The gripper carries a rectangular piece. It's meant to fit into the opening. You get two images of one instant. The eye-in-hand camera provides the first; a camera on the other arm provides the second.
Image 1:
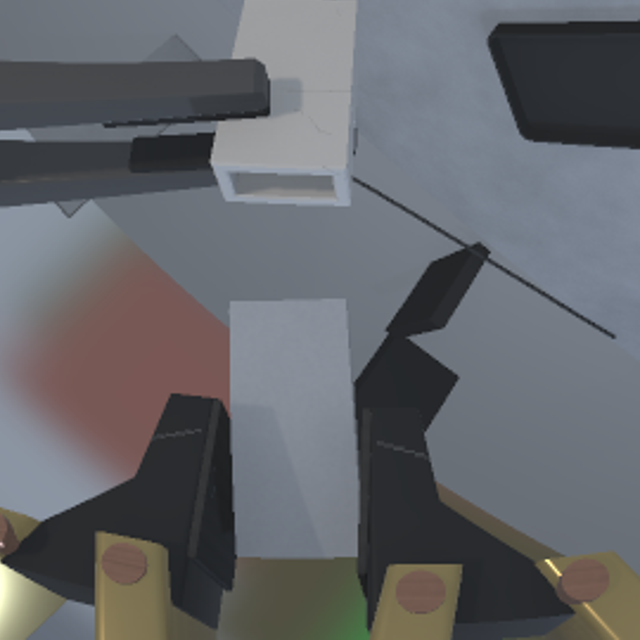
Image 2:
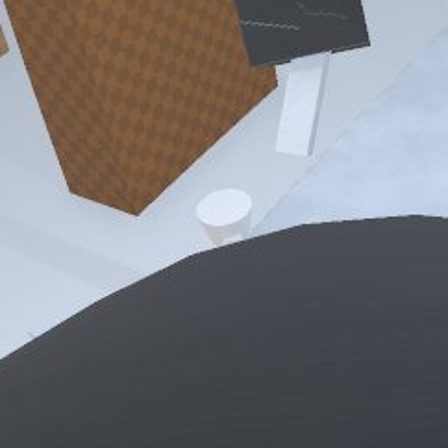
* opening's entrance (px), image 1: [281, 186]
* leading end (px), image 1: [289, 304]
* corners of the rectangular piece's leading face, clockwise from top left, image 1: [229, 301], [345, 298], [348, 305], [237, 308]
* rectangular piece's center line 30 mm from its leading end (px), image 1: [301, 533]
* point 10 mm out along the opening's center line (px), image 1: [275, 241]
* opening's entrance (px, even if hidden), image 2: [360, 299]
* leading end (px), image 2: [294, 152]
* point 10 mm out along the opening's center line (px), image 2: [360, 242]
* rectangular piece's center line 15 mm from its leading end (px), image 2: [310, 67]
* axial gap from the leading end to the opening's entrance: 24.7 mm
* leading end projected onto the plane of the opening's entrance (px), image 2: [296, 291]
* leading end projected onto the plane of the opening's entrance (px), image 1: [305, 148]

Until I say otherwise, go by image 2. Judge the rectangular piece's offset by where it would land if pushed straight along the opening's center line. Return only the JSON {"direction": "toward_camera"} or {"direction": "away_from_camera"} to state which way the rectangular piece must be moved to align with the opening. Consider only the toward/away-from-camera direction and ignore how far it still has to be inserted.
{"direction": "toward_camera"}

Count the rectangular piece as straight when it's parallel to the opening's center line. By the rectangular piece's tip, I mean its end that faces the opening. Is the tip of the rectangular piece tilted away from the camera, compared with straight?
No

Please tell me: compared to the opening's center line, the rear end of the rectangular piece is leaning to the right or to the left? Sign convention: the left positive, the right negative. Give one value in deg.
-11

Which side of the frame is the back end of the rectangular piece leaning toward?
Right

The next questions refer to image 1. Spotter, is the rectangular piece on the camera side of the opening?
Yes

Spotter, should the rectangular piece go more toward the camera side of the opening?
No
